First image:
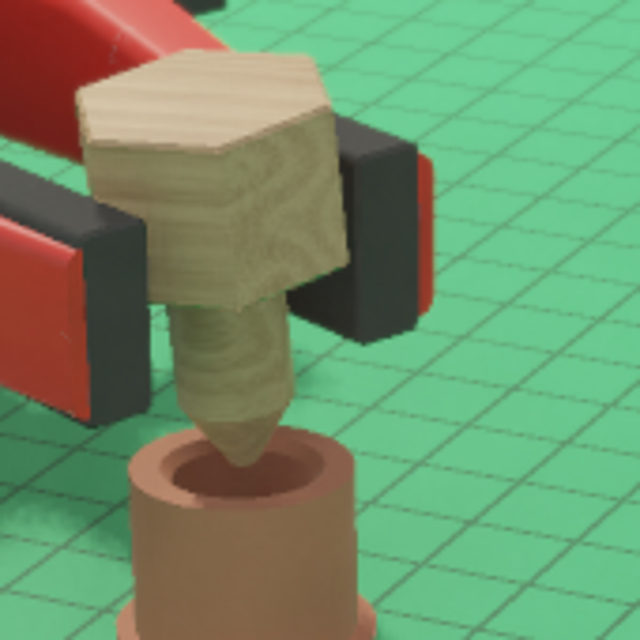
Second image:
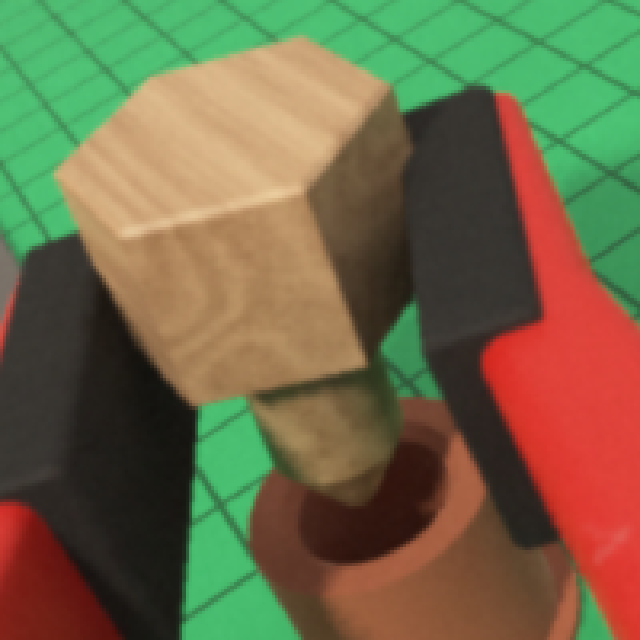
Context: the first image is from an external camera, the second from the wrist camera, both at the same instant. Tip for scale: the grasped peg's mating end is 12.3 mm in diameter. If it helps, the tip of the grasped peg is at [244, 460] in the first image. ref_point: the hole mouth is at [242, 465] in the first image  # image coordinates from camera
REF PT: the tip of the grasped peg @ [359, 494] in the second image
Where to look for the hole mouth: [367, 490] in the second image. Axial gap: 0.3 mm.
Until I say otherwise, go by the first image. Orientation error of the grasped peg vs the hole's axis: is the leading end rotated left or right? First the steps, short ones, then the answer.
Leading end at [244, 460]
30 mm back along its center line: [212, 189]
If it were straight, that would be at [237, 180]
The difference has a component of 24.5 px left
At about 10.0 px/mm, that's 24.5 / 10.0 = 2.4 mm
Its rear end leans asin(2.4 / 30) = 5° that way, so its leading end points right
Answer: right

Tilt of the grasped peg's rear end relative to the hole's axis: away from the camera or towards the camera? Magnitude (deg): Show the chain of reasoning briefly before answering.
Leading end at [244, 460]
30 mm back along its center line: [212, 189]
If it were straight, that would be at [237, 180]
The difference has a component of 6.1 px towards the camera
At about 3.31 px/mm, that's 6.1 / 3.31 = 1.8 mm
Its rear end leans asin(1.8 / 30) = 3° that way, so its leading end points away from the camera
Answer: 3° towards
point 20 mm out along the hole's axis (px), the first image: [237, 281]
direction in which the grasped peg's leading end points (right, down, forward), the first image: [0.10, 0.82, 0.56]
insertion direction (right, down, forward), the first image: [0.02, 0.86, 0.51]
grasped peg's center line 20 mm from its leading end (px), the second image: [293, 321]
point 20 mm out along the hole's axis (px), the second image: [279, 324]
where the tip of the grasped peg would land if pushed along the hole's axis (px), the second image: [360, 496]
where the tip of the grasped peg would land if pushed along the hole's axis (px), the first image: [244, 462]
